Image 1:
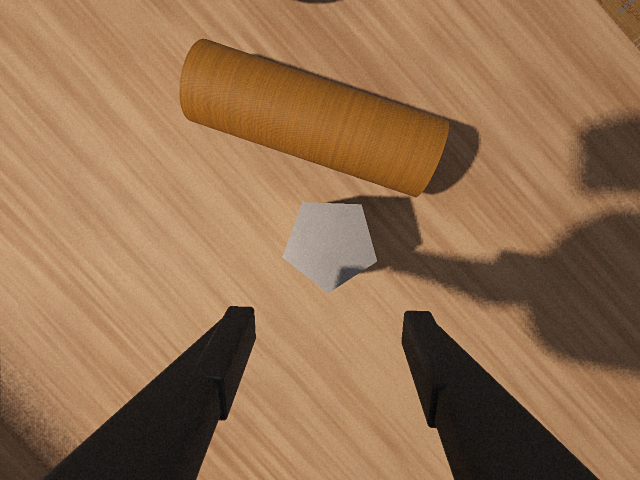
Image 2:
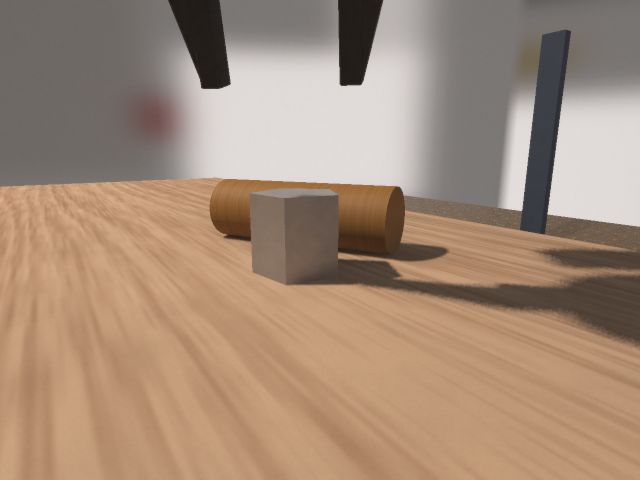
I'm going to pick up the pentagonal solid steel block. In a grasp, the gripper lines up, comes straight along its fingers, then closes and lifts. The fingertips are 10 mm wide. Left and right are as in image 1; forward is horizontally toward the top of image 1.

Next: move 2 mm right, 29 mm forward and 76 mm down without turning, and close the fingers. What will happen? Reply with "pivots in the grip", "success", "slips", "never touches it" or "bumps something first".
success

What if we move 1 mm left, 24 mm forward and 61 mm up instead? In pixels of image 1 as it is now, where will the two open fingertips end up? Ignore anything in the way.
(160, 284) and (477, 292)

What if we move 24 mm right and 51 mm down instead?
(327, 292) and (430, 294)

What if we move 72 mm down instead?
(284, 284) and (374, 286)

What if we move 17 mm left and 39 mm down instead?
(235, 297) and (345, 300)
